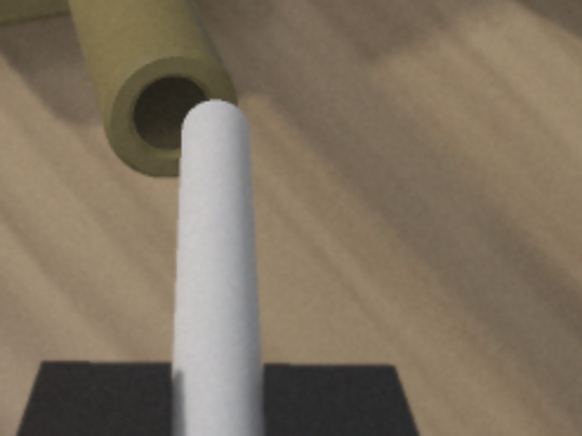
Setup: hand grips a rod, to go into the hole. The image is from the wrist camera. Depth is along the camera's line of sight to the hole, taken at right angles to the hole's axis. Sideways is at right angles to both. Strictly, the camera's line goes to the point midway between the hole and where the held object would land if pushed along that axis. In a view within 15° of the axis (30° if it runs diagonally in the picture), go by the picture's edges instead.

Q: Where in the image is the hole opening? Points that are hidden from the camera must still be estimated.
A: (172, 116)
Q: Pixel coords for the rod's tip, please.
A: (215, 132)
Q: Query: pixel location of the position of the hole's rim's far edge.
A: (185, 149)
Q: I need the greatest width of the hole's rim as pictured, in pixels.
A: 78 px
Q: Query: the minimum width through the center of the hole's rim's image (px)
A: 71 px
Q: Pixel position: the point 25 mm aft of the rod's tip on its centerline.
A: (217, 404)
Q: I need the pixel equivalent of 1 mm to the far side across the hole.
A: 15.7
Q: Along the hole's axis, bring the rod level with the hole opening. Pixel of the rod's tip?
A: (210, 119)
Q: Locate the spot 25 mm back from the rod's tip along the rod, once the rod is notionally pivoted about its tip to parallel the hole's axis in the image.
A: (331, 405)
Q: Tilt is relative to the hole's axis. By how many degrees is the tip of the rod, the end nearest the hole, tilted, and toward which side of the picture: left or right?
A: 10° to the right
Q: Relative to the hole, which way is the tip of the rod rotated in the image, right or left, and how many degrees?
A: Right, 10 degrees
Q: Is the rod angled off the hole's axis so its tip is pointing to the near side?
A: No
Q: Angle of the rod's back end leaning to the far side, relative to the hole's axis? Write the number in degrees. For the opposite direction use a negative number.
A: -5
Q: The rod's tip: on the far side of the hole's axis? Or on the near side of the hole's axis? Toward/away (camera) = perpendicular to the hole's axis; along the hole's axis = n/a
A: Far side
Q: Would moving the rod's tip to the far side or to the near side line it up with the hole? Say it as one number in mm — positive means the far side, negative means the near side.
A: -1.2
